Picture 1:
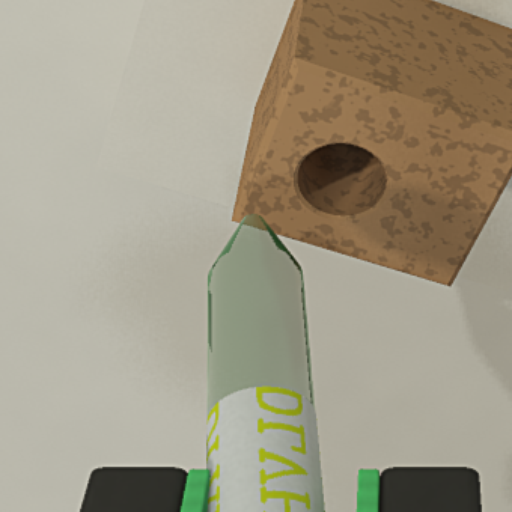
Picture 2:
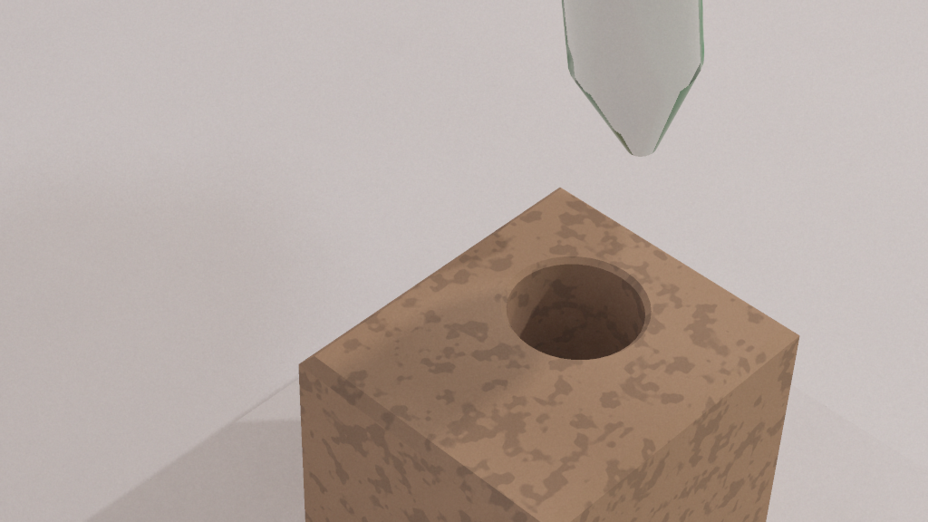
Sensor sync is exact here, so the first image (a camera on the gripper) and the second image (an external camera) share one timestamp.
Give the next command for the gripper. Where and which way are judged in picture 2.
Swing the gripped vial's back end 7 deg right and 6 deg away from the camera, pivoting on its leading end. Move the gripped vial 5.3 mm left and 11.9 mm toward the camera. Then guide it straight in.
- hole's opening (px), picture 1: [341, 182]
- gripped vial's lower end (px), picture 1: [253, 222]
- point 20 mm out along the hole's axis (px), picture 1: [335, 261]
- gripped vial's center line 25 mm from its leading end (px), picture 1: [258, 346]
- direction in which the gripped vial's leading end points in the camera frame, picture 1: [-0.13, -0.64, 0.76]
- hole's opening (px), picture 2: [576, 306]
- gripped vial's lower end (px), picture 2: [641, 145]
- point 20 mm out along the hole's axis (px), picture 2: [587, 159]
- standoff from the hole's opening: 12.9 mm
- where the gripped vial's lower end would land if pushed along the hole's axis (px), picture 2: [632, 237]
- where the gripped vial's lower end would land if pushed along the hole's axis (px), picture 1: [262, 173]
